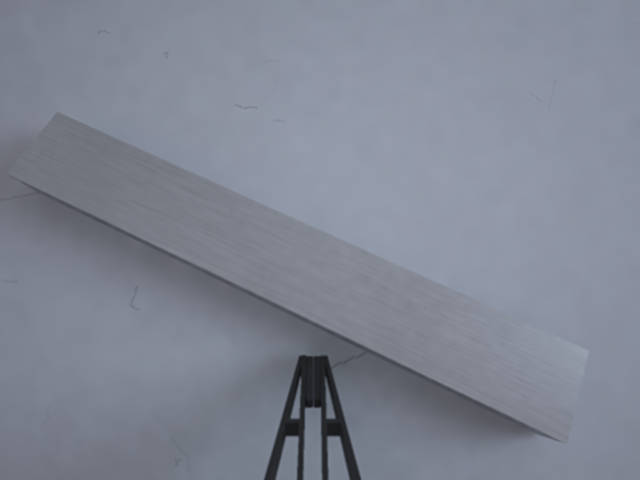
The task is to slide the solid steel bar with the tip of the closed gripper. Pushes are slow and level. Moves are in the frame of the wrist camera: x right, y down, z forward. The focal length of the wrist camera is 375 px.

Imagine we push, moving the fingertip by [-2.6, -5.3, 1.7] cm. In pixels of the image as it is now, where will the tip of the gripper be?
[250, 215]

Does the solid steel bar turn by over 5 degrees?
No
